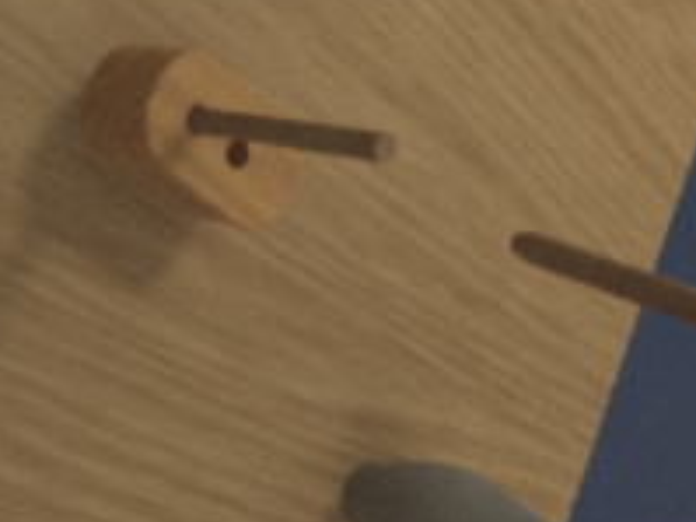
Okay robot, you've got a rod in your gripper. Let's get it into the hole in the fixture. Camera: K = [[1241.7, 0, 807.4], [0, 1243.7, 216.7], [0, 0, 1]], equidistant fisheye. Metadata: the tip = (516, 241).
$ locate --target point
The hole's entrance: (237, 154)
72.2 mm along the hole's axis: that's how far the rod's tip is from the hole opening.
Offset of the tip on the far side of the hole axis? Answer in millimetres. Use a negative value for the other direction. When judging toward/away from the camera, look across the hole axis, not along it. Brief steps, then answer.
Tip at (516, 241), hole at (237, 154)
Gap along the axis ≈ 72.2 mm
Pushed straight in, it lands at (215, 182)
Its miss has a component of 16.9 px to the near side
Scale that way ≈ 4.03 px/mm
Offset = 16.9 / 4.03 = 4.2 mm
So: -4.2
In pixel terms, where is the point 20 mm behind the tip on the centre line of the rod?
(621, 280)
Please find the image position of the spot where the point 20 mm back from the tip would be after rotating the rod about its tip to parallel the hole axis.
(628, 263)
